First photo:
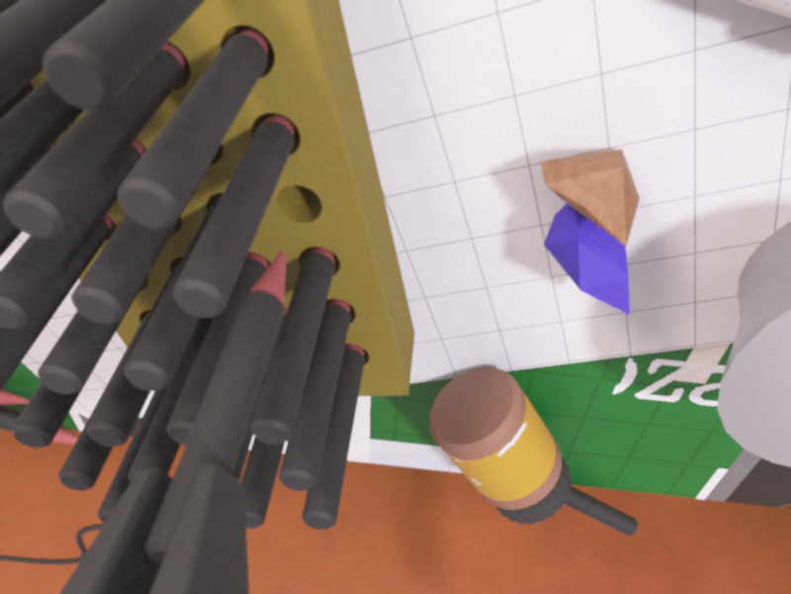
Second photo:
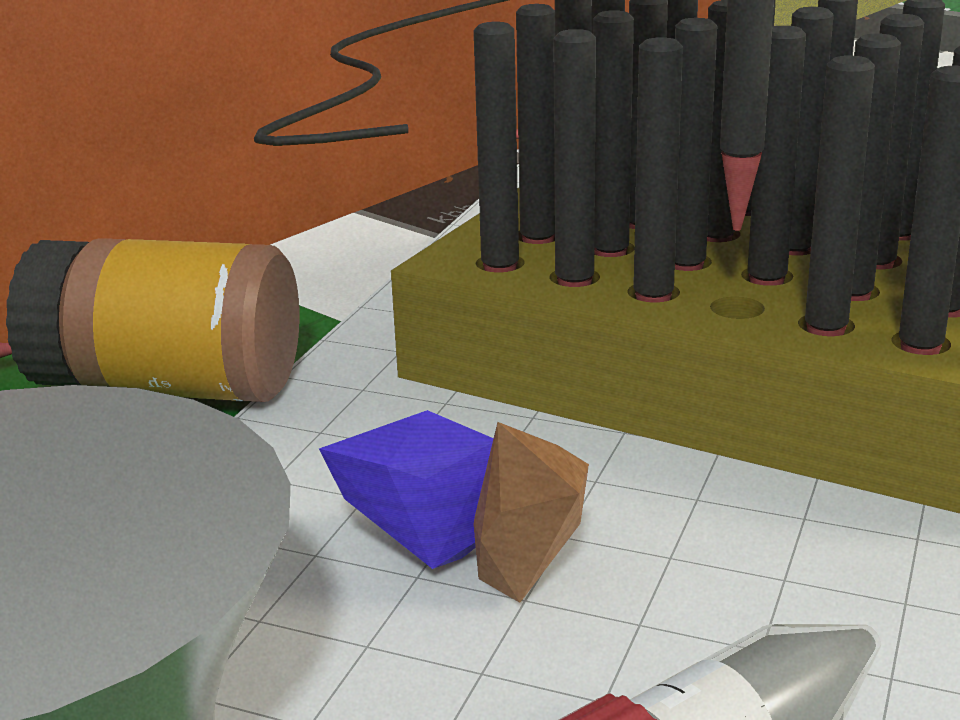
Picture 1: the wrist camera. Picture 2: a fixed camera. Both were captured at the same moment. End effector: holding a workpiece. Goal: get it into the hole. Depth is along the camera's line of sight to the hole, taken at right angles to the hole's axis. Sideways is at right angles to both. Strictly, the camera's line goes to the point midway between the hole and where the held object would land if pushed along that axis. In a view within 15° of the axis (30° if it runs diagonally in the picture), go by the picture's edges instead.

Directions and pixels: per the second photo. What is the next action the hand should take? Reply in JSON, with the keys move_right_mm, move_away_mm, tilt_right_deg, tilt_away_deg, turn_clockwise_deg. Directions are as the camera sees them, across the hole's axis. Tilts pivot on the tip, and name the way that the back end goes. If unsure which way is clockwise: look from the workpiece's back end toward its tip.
{"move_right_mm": 1.0, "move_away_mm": -0.9, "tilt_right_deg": 0, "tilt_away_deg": 0, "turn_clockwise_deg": 0}
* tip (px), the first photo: (283, 253)
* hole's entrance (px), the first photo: (299, 204)
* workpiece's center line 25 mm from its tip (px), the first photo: (253, 334)
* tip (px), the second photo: (737, 229)
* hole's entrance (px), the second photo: (737, 307)
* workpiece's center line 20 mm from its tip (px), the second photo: (742, 133)
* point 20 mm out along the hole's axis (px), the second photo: (742, 217)
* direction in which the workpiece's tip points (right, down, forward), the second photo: [0.03, 0.89, 0.45]
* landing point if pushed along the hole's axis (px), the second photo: (732, 305)
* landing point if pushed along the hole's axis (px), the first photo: (298, 208)
